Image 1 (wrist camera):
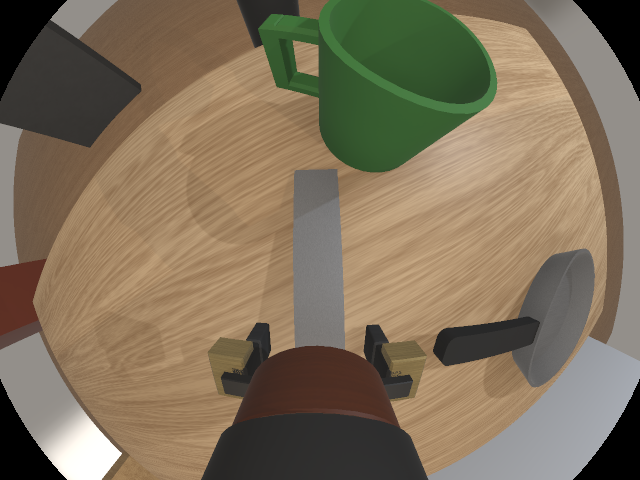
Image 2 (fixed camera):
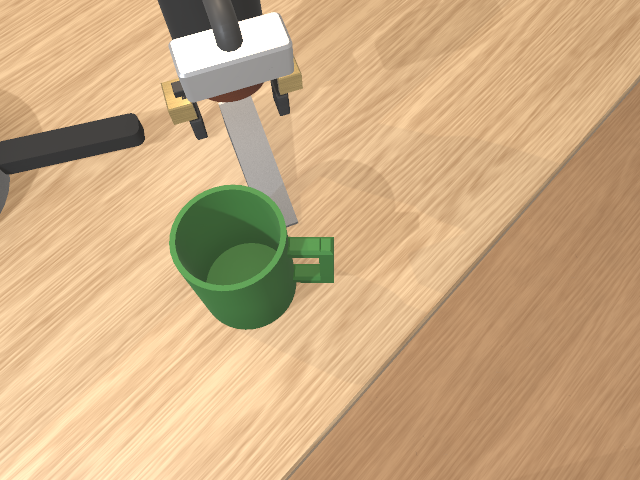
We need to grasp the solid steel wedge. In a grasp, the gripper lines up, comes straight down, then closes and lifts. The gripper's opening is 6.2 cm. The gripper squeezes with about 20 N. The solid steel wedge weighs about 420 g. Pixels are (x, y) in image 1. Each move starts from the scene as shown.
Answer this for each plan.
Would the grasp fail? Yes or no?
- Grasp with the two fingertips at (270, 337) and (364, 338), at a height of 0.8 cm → No
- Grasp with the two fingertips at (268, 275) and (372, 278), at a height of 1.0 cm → No
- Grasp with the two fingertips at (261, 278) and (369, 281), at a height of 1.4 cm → No
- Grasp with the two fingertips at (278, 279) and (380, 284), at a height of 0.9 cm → No
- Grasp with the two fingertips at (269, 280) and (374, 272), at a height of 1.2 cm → No
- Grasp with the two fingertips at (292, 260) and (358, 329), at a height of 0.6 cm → Yes
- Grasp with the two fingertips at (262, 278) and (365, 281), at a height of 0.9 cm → No
